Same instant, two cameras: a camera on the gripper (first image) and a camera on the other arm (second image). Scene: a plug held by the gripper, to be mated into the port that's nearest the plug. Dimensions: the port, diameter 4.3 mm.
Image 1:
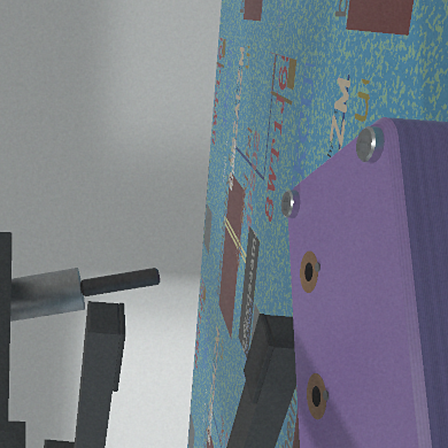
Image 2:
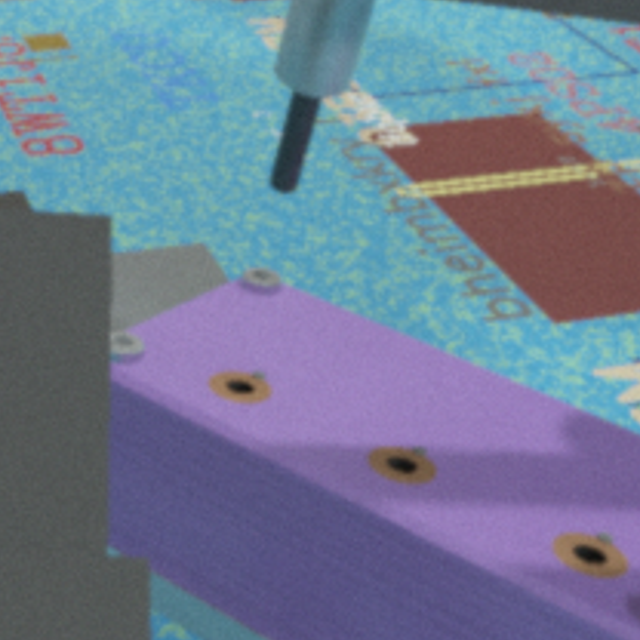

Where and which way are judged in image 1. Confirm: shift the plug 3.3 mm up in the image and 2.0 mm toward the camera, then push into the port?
Not yet. Swing the plug's tail end 14° up in the image and 9° toward the camera, pivoting on its tip. Then make that move, and push it straight in.
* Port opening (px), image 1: [308, 271]
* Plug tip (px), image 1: [159, 275]
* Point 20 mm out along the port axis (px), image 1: [219, 265]
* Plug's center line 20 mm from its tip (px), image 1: [72, 289]
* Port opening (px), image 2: [240, 387]
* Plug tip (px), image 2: [282, 187]
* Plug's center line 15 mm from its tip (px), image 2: [307, 94]
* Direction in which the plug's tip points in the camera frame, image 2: [-0.13, 0.74, 0.65]
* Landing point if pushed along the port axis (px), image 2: [245, 400]
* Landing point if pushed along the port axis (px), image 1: [304, 286]
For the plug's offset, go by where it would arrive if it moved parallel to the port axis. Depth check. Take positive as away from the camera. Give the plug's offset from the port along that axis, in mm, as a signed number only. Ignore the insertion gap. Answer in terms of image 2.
-3.7
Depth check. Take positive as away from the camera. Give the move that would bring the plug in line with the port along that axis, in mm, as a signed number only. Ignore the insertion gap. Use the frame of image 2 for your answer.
+3.7
